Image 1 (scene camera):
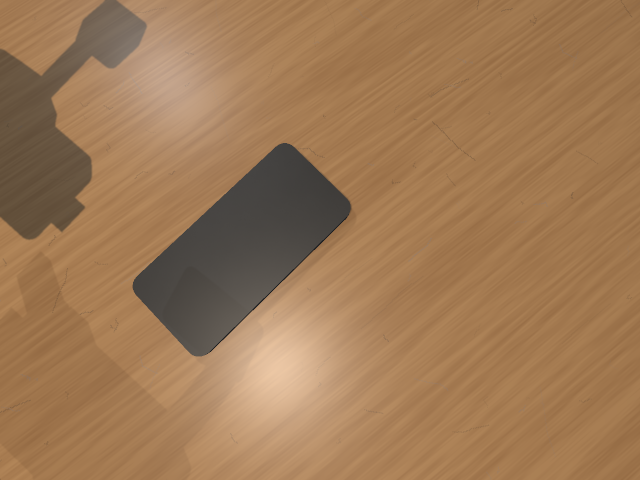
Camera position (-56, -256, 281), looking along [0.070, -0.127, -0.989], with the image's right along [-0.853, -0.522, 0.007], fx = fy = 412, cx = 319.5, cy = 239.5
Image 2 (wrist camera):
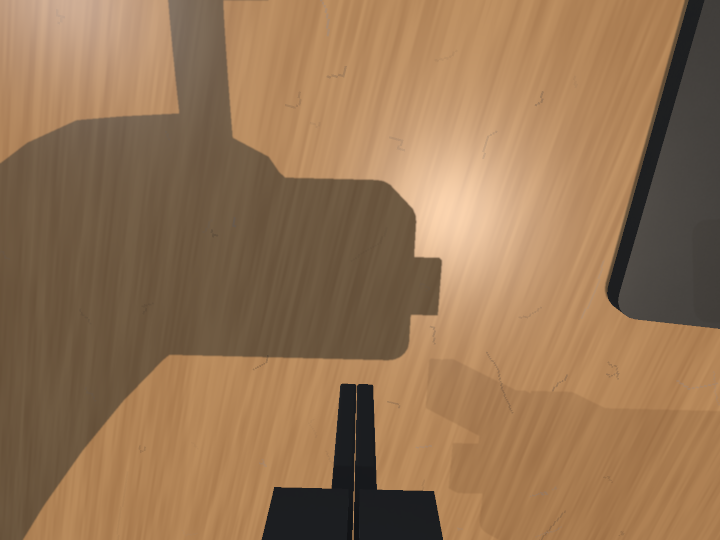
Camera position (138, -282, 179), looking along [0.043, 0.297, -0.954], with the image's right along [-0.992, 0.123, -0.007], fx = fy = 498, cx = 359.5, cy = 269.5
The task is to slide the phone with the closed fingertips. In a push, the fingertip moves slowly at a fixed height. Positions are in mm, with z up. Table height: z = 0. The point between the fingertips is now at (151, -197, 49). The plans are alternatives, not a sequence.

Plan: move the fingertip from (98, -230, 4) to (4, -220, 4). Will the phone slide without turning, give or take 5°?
No

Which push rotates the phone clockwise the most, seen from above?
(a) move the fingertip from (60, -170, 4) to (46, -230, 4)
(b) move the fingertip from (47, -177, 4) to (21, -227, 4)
(a)

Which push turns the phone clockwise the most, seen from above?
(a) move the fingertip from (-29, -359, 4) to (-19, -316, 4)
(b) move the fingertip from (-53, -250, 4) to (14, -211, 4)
(b)

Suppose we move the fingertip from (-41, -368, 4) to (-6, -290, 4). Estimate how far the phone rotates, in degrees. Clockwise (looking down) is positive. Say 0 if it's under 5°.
0

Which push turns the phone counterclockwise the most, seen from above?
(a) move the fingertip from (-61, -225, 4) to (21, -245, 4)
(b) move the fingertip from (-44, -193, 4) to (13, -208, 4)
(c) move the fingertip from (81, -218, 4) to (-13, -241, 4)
(c)
